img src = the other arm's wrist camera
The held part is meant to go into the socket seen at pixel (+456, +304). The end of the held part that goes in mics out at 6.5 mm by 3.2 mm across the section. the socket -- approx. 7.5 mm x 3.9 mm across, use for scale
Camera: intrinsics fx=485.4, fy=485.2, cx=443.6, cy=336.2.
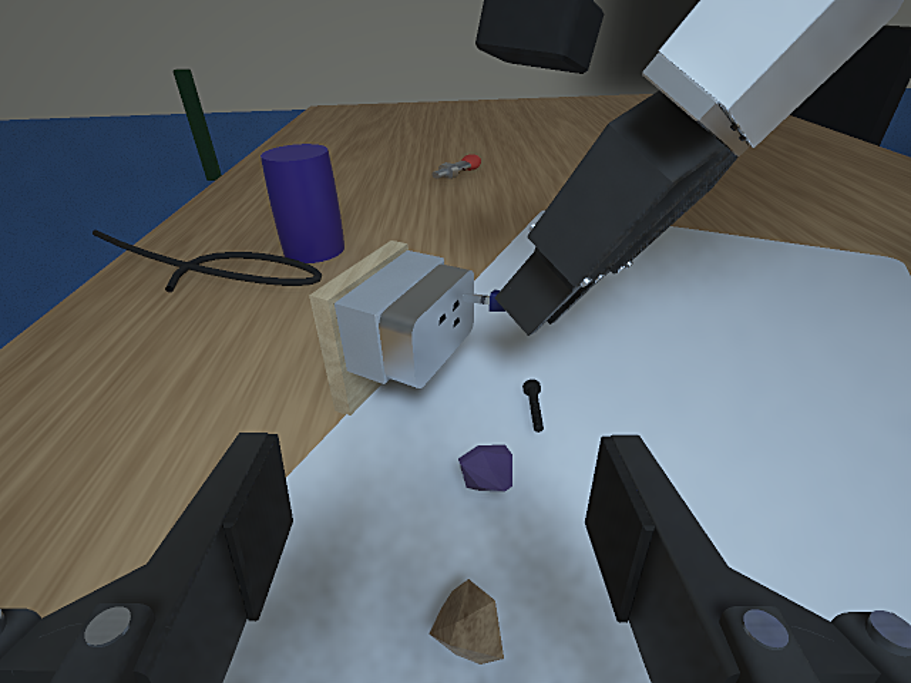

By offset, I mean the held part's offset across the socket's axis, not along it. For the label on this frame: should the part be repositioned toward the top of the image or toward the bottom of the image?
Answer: Bottom

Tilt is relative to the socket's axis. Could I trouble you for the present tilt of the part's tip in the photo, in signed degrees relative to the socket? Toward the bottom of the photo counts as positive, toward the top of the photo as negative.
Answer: +6°
